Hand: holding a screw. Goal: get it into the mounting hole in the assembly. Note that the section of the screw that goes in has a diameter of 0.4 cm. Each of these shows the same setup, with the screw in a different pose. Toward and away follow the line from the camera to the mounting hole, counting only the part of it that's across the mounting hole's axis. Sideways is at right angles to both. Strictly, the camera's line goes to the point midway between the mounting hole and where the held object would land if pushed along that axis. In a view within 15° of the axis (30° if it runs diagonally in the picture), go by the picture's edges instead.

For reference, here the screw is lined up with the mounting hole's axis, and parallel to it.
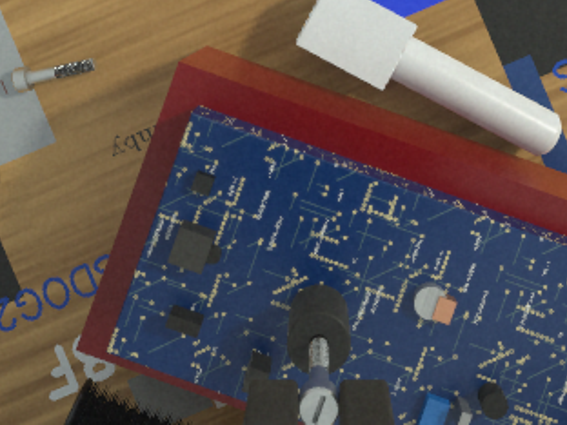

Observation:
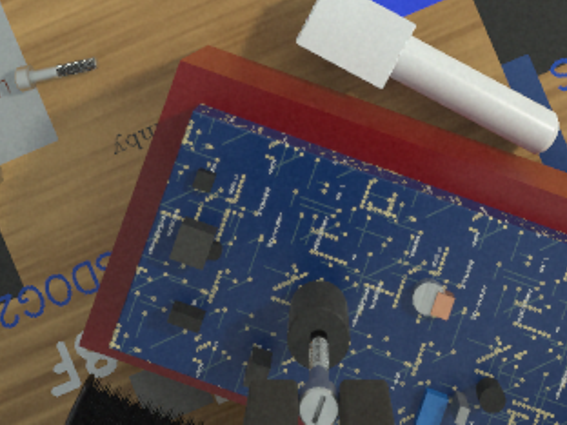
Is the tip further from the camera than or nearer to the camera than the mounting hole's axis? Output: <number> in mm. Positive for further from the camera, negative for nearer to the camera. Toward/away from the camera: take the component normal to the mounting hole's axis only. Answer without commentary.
+0.1
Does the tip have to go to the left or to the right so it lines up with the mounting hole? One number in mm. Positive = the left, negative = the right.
0.0
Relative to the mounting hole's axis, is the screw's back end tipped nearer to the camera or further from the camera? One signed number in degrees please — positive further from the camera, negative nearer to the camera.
0
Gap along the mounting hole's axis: 2.8 mm

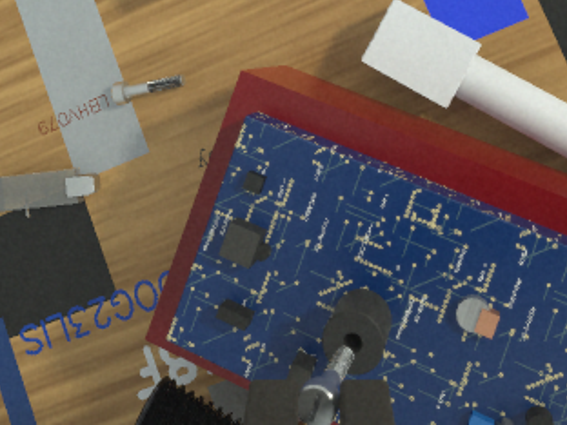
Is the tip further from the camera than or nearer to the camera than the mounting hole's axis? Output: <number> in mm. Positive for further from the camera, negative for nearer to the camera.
+1.0
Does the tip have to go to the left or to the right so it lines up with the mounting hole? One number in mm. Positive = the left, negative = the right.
-0.5
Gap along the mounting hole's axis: 4.9 mm

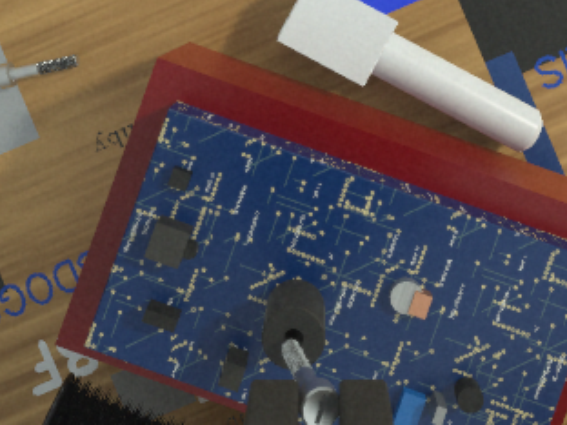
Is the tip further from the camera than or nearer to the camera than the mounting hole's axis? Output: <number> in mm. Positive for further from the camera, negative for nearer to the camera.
+1.0
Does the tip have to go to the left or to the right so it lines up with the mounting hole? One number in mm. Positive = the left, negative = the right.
-0.5
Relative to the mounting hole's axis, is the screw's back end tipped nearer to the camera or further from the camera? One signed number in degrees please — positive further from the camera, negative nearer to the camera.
-1
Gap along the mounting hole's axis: 2.1 mm

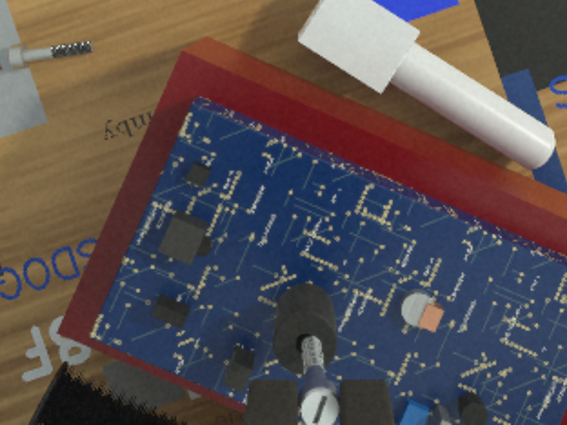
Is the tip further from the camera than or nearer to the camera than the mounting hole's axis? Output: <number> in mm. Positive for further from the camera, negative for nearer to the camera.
+0.1
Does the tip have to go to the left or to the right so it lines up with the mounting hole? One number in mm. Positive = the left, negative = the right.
+1.2
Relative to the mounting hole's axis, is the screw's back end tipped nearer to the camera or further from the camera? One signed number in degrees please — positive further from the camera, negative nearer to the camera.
+1
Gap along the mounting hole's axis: 0.3 mm

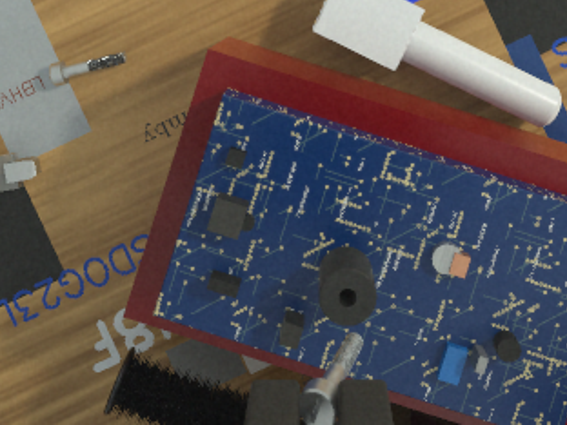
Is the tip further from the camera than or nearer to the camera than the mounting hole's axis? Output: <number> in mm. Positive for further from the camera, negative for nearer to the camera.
+1.3
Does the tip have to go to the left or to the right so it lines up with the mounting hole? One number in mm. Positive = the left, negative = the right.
+0.5
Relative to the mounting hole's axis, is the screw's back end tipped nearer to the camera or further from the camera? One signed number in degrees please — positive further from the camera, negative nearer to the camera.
+3
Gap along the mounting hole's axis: 19.1 mm

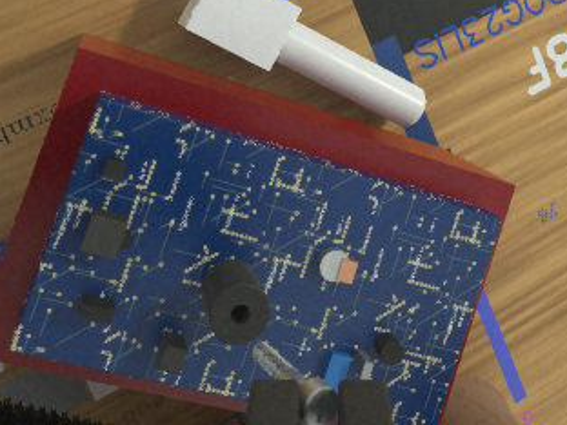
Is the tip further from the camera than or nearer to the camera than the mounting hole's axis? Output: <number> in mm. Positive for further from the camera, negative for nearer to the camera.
+3.6
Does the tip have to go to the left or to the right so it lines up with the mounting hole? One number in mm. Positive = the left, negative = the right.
+0.9
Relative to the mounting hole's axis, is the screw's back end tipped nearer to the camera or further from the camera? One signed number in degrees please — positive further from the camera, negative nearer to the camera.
+7
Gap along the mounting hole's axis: 11.2 mm

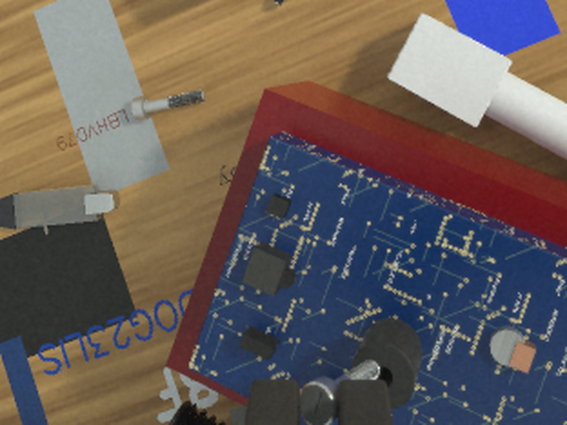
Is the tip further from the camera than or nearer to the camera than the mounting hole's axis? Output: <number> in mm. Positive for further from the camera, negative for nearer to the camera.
-0.7
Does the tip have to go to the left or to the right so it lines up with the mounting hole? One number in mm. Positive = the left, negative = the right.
-2.6
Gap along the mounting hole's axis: 0.7 mm
